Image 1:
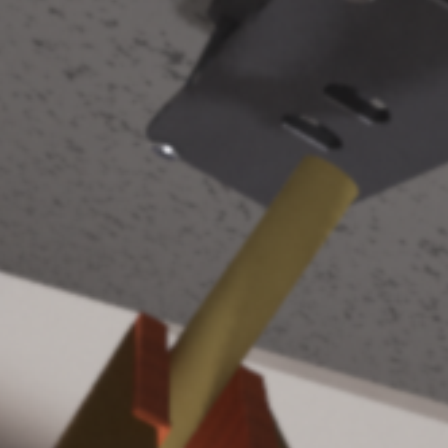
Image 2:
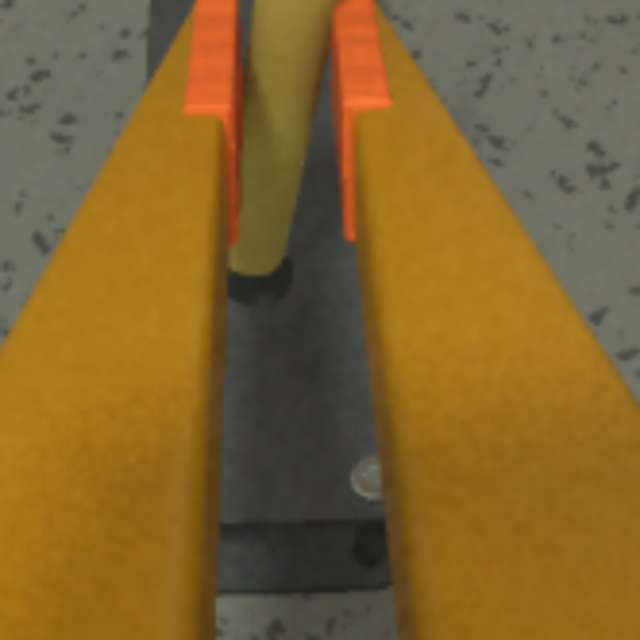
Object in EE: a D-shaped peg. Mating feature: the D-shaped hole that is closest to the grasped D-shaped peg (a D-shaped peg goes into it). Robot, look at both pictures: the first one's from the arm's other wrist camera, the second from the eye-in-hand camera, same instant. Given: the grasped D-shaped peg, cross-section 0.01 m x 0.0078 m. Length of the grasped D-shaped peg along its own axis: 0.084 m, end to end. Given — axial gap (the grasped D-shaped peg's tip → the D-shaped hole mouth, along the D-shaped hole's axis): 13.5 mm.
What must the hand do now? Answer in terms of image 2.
Tilt the D-shaped peg's back end 8° to the left and 2° toward the viewer, pivoting on its tip. Move the D-shaped peg 3.6 mm away from the viewer. Then slide it straight in.
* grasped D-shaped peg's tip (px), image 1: (330, 175)
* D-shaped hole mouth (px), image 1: (356, 105)
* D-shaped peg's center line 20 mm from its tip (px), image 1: (257, 281)
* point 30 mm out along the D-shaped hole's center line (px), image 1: (275, 271)
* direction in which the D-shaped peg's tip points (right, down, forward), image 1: [0.56, -0.81, 0.17]
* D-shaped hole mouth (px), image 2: (256, 273)
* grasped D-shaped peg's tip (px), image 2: (251, 247)
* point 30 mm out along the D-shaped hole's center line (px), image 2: (248, 161)
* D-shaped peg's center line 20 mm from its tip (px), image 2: (266, 163)
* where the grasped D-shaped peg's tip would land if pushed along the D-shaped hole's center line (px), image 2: (255, 293)
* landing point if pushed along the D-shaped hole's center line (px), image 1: (366, 100)
